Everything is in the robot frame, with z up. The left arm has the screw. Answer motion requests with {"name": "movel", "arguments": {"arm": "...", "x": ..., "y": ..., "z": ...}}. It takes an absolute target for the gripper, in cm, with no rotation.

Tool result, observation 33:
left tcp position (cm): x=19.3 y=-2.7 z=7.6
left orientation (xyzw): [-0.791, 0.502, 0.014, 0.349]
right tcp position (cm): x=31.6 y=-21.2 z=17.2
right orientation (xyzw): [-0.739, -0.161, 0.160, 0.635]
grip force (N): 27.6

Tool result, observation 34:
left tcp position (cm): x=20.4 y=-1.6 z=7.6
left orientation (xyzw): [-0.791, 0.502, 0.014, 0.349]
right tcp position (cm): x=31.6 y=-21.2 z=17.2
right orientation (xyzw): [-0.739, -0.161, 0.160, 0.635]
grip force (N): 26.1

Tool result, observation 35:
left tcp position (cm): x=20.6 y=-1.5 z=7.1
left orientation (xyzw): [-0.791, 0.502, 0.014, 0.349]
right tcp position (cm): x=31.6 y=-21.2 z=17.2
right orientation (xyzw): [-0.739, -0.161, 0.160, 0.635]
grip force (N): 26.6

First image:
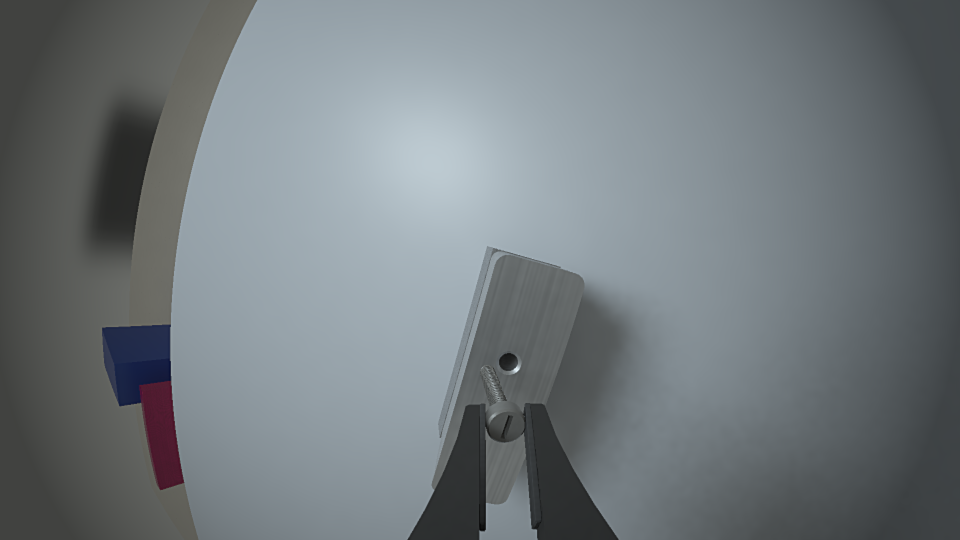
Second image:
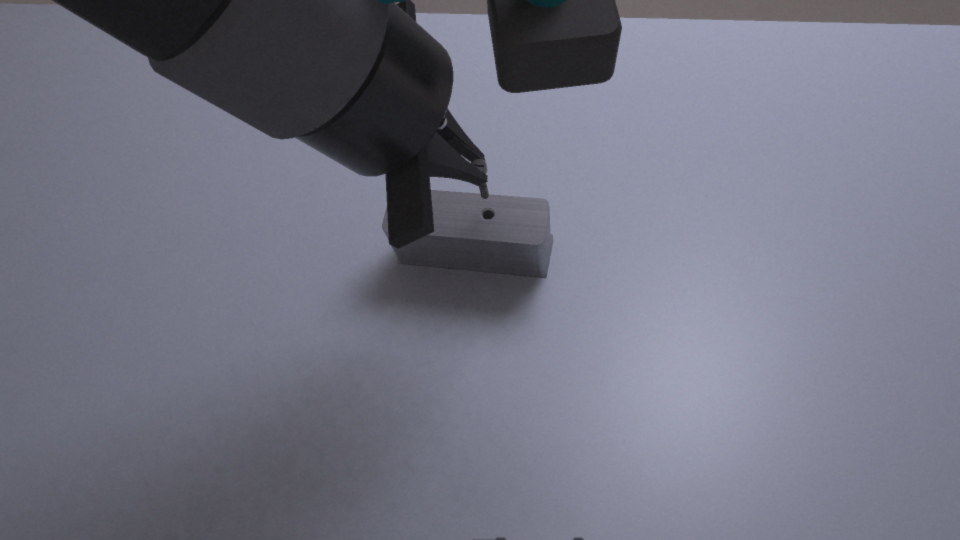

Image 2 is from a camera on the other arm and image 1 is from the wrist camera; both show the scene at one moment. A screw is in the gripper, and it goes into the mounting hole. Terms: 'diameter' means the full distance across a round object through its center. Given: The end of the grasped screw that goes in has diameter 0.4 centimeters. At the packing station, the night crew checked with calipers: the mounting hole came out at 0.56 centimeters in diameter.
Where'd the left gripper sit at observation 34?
x=20.4 y=-1.6 z=7.6
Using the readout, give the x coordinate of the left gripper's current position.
20.6
